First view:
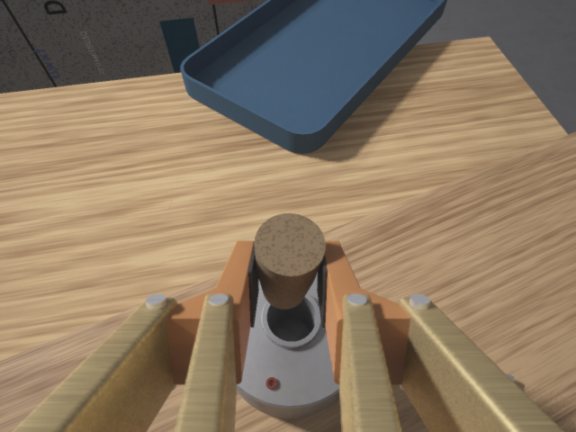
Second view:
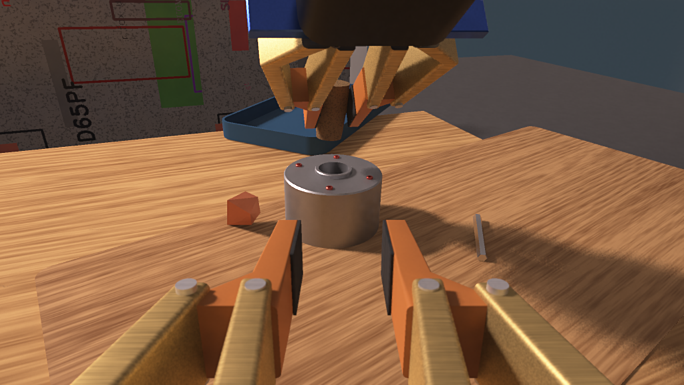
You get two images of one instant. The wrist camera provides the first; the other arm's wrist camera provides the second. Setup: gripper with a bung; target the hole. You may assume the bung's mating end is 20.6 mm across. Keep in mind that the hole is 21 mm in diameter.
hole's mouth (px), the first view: (291, 316)
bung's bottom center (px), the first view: (284, 288)
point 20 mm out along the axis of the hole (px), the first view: (291, 299)
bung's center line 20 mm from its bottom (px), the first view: (287, 265)
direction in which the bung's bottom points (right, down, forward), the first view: [-0.06, 0.54, 0.84]
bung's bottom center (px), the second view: (328, 136)
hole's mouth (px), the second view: (333, 167)
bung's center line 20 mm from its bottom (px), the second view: (330, 107)
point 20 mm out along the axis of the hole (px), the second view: (334, 140)
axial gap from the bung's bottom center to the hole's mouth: 21 mm
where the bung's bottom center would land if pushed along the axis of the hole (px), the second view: (328, 165)
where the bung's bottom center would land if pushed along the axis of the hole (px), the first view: (284, 306)

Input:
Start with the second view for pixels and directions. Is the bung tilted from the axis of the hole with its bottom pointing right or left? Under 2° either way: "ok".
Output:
left

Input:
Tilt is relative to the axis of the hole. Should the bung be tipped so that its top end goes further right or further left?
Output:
left

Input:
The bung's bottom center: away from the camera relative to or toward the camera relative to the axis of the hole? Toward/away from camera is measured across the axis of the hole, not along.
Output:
away

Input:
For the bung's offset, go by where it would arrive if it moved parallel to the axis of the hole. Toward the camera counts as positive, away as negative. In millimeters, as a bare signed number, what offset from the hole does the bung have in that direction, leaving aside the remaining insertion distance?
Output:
-4

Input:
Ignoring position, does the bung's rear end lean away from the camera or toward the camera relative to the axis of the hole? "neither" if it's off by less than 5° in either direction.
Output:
neither

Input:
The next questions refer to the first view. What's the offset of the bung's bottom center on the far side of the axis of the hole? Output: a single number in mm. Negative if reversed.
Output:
4

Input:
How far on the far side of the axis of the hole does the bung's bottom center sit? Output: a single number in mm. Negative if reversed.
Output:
4
